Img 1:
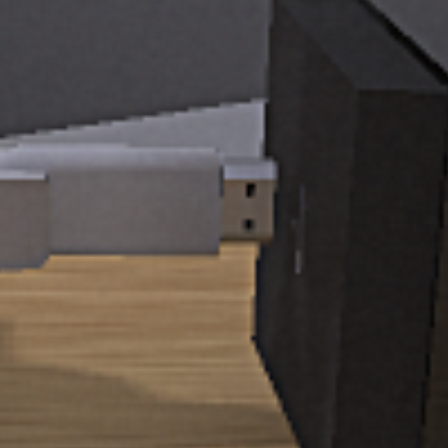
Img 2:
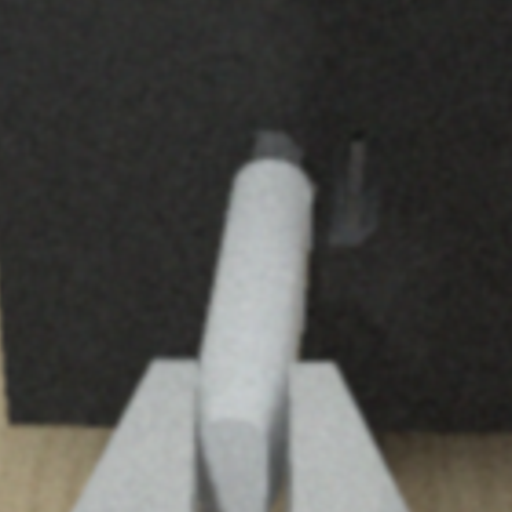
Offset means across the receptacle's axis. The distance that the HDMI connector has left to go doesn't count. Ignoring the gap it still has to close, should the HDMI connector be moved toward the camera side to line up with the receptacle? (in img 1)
Yes

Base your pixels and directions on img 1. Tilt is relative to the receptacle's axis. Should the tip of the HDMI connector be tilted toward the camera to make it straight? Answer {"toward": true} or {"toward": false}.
{"toward": false}

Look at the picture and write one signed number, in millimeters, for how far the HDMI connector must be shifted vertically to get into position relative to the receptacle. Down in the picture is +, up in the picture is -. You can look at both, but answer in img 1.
+4 mm

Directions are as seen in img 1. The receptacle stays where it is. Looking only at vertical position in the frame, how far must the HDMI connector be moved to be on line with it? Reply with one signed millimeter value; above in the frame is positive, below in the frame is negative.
-4 mm
